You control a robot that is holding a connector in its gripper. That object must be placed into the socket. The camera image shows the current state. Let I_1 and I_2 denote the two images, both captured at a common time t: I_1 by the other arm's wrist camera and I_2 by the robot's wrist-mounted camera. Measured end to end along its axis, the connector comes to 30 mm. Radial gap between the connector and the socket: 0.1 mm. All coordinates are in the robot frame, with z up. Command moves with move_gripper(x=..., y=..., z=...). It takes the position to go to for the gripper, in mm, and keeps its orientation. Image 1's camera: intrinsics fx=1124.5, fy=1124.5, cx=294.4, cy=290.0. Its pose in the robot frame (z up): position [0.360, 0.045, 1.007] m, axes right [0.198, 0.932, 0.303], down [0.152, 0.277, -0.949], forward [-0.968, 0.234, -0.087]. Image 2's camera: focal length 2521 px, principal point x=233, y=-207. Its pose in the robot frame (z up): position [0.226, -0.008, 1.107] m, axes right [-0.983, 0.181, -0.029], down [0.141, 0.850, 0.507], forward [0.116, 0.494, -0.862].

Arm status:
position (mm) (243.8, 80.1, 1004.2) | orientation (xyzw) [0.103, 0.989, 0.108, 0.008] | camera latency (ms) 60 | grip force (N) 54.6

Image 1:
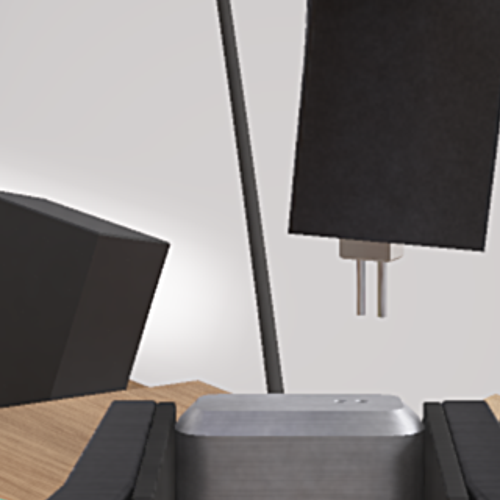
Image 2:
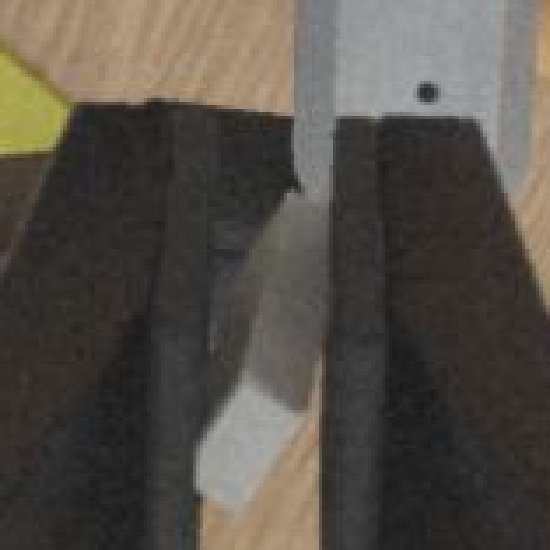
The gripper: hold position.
move_gripper(x=243.8, y=80.1, z=1004.2)
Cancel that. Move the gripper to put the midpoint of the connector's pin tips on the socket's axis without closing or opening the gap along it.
move_gripper(x=236.1, y=79.9, z=1003.7)
